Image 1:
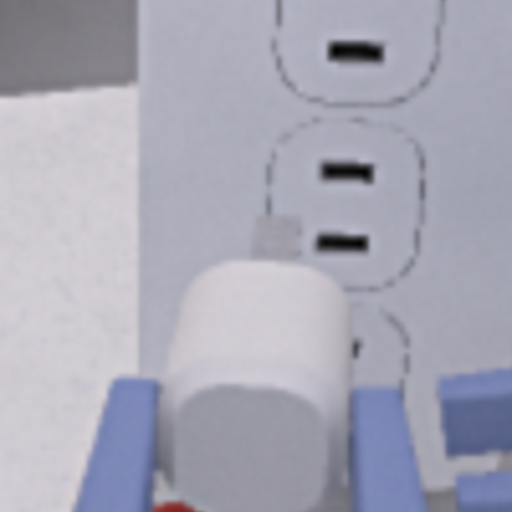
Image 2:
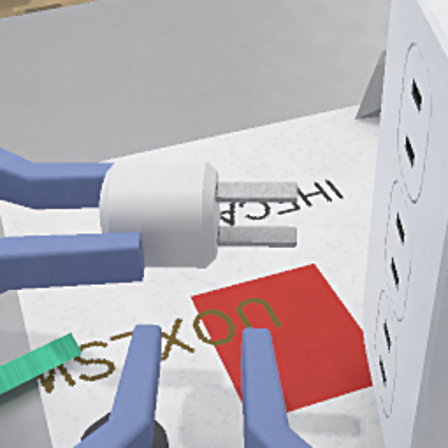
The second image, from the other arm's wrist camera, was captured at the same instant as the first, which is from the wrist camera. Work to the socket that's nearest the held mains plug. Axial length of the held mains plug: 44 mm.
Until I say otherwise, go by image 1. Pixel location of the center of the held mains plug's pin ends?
(278,258)
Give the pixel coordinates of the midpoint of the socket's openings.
(344,208)
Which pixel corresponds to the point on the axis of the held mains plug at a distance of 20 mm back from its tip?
(267,336)
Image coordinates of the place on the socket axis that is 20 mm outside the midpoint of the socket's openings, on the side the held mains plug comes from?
(349,275)
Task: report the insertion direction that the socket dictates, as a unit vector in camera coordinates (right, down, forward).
[0.02, -0.44, 0.90]
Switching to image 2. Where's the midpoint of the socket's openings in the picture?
(397,251)
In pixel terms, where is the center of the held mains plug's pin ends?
(297,215)
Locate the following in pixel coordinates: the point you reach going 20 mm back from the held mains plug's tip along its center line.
(211,214)
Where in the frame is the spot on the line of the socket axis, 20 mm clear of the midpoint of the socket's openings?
(307,253)
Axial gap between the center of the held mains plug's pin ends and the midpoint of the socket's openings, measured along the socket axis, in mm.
21.4 mm
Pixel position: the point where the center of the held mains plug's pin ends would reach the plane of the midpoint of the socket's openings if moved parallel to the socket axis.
(390,212)
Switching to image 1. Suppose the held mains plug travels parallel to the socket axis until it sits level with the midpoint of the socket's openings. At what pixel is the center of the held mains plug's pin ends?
(279,188)
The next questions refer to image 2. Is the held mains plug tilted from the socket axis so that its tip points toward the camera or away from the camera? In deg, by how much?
2.9° toward
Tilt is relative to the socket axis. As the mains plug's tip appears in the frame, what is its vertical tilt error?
Tip tilted down
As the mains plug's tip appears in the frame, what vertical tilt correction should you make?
Tip tilted up
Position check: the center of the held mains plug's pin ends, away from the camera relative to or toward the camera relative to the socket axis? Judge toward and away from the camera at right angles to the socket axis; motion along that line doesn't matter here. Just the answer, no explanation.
away
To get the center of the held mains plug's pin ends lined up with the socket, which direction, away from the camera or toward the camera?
toward
